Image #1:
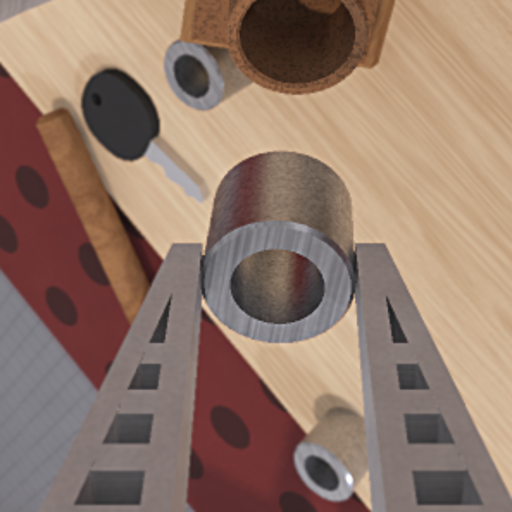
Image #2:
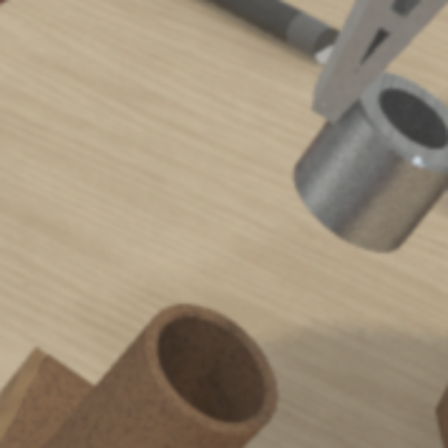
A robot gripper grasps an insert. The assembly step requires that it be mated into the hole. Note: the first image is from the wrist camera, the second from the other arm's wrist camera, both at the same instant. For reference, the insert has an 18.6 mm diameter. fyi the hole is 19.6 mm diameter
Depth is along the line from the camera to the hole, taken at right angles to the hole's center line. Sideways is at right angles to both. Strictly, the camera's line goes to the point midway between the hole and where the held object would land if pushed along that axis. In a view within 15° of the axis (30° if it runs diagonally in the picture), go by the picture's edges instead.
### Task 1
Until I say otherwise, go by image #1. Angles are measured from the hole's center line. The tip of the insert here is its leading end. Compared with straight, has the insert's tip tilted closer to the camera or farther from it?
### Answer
Farther from the camera.
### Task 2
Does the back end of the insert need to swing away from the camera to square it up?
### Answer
Yes
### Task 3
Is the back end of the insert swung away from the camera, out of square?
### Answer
No
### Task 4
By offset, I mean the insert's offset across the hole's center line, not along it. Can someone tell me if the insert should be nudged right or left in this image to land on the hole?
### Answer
It should be nudged right.
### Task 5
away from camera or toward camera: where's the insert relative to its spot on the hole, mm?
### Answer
away from camera, 2.2 mm
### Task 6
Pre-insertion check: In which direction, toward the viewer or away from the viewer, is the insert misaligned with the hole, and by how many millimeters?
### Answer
Away from the viewer, 2.2 mm
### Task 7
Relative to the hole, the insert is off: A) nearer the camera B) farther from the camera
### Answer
B
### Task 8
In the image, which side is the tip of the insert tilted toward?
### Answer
Right
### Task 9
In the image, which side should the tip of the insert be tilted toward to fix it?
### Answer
Left
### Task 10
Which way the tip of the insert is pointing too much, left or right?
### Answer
It points too much to the right.
